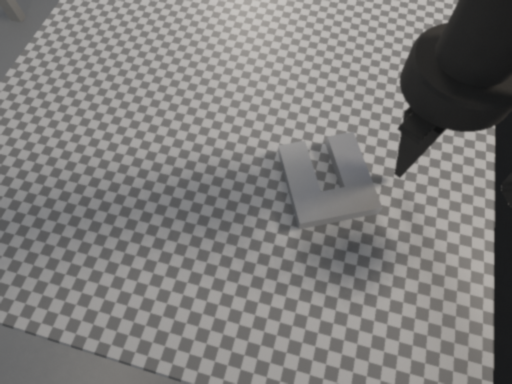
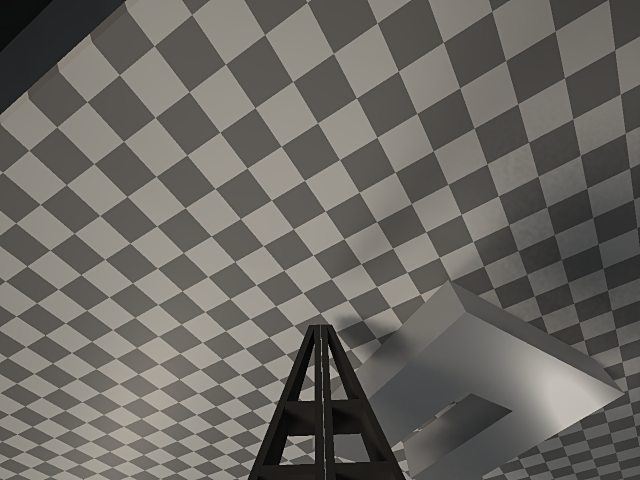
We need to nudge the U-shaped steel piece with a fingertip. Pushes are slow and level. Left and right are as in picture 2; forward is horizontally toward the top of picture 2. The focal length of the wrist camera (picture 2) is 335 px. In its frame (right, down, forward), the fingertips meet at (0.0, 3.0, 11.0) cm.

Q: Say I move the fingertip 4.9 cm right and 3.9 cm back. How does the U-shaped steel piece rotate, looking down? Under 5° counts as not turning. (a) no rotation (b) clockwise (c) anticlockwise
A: a
